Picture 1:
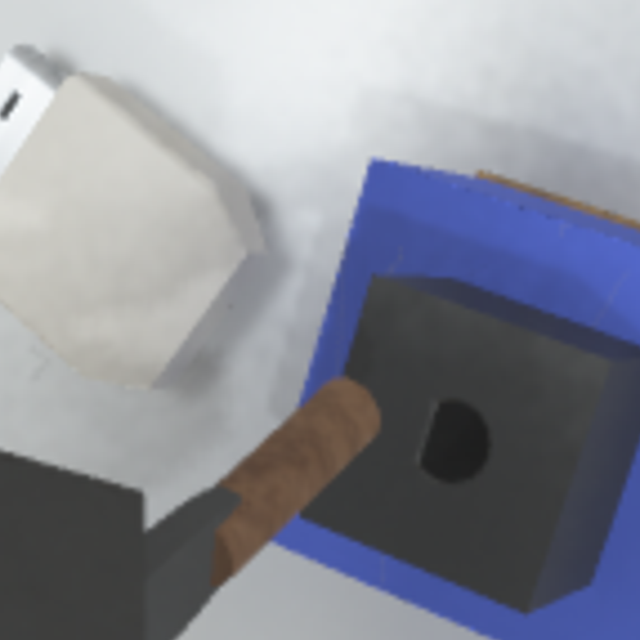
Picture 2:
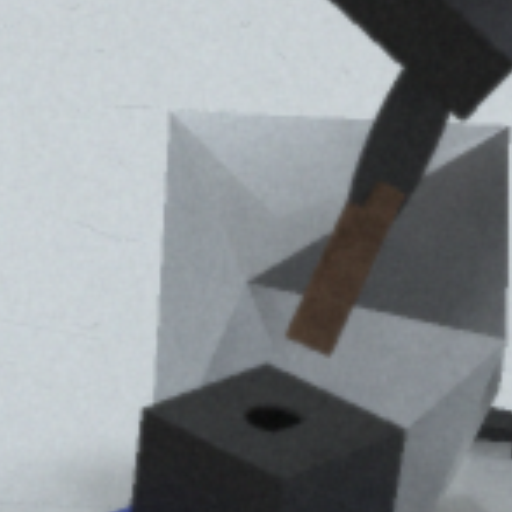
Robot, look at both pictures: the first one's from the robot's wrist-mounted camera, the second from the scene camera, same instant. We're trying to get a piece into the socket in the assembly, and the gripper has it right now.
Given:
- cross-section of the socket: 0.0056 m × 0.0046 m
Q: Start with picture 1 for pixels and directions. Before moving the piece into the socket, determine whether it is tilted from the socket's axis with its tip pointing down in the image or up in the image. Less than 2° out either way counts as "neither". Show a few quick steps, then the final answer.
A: Tip at [348, 409]
20 mm back along its center line: [168, 579]
If it were straight, that would be at [193, 428]
The difference has a component of 148.0 px down in the image
At about 17.85 px/mm, that's 148.0 / 17.85 = 8.3 mm
Its back end leans asin(8.3 / 20) = 25° that way, so its tip points up in the image
=> up

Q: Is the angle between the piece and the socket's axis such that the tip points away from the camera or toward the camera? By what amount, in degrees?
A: toward, 14°

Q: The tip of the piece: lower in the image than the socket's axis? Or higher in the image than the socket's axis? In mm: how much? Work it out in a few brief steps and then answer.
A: Tip at [348, 409], socket at [449, 442]
Gap along the axis ≈ 9.5 mm
Pushed straight in, it lands at [406, 402]
Its miss has a component of 45.6 px up in the image
Scale that way ≈ 14.48 px/mm
Offset = 45.6 / 14.48 = 3.1 mm
=> higher, 3.1 mm

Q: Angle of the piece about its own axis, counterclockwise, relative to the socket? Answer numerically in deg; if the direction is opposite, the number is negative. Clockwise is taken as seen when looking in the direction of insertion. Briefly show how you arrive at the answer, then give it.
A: Across its tip, its midline runs from [323, 397] to [374, 421]
Matched to the socket, that would run from [323, 399] to [374, 419]
So it's rolled about 4° clockwise
=> -4

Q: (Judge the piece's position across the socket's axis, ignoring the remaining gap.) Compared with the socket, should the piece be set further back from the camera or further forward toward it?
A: Further forward
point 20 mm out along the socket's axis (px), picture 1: [322, 465]
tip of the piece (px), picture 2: [307, 347]
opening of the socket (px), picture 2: [275, 418]
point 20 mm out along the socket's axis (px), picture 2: [300, 227]
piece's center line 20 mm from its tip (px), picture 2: [396, 155]
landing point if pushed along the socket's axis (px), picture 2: [295, 437]

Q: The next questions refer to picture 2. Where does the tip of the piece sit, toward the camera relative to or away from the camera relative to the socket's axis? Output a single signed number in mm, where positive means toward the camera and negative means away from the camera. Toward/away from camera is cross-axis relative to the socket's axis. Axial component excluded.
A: 3.6

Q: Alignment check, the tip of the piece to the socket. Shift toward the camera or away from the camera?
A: away

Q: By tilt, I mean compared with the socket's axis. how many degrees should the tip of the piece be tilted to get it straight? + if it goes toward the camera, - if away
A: -23°

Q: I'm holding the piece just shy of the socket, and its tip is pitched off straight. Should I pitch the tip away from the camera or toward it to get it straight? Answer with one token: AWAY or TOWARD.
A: AWAY
